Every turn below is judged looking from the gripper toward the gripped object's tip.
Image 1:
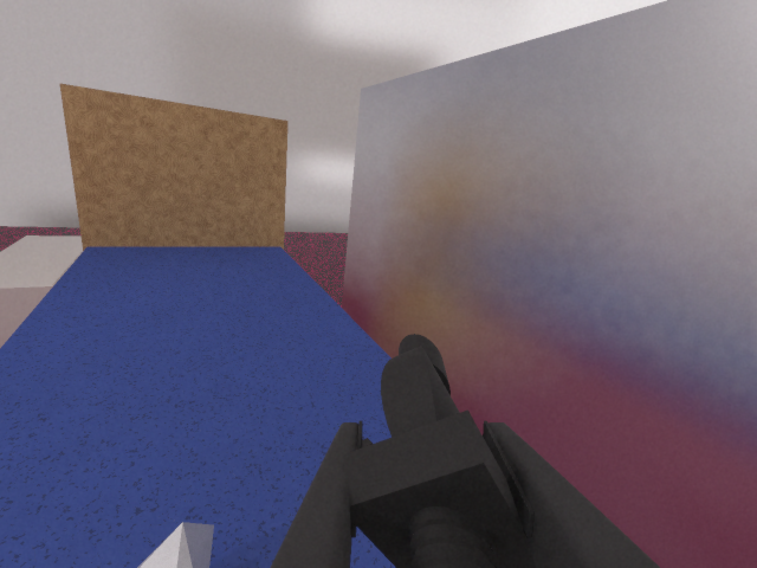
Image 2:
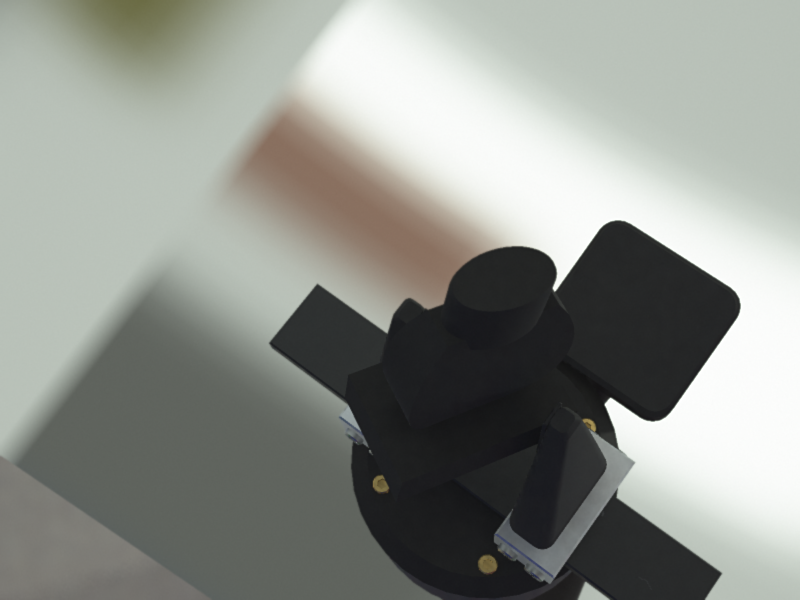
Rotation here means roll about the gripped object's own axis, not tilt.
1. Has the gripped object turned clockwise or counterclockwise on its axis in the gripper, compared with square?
Counterclockwise

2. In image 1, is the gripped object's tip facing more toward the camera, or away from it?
Away
